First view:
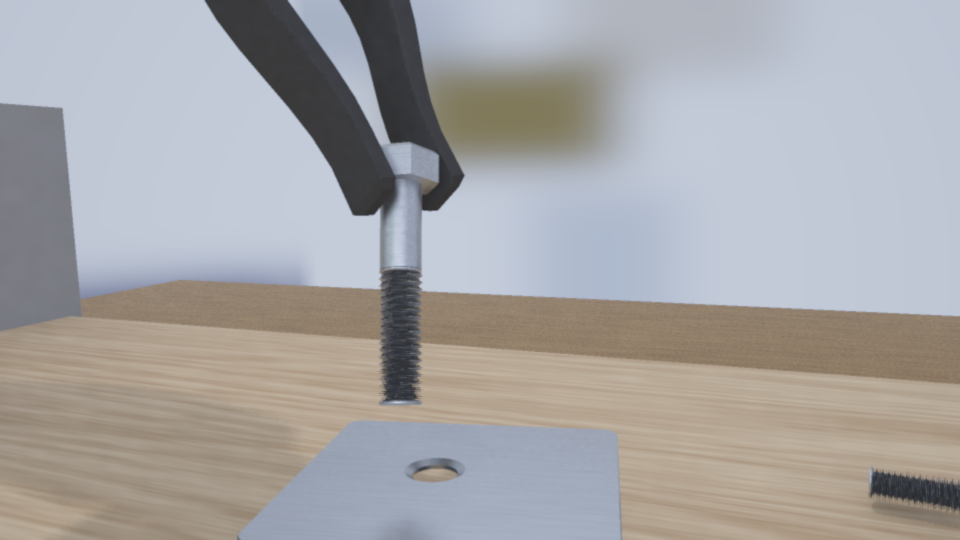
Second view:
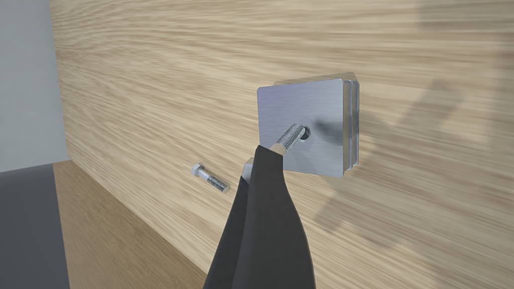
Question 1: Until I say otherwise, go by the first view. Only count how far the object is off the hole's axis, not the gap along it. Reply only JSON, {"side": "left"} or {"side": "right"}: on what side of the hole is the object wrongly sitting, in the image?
{"side": "left"}
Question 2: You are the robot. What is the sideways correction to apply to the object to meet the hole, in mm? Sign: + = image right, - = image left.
+8.6 mm
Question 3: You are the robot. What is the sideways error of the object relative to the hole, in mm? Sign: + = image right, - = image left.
-8.6 mm
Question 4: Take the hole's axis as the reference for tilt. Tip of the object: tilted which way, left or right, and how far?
2° to the left
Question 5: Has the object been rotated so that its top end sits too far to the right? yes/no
yes
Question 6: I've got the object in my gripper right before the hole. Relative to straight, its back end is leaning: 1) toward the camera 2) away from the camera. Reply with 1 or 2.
2
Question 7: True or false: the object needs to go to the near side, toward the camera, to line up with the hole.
False
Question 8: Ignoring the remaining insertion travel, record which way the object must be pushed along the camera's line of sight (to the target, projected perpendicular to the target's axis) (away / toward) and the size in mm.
Away, 4.5 mm
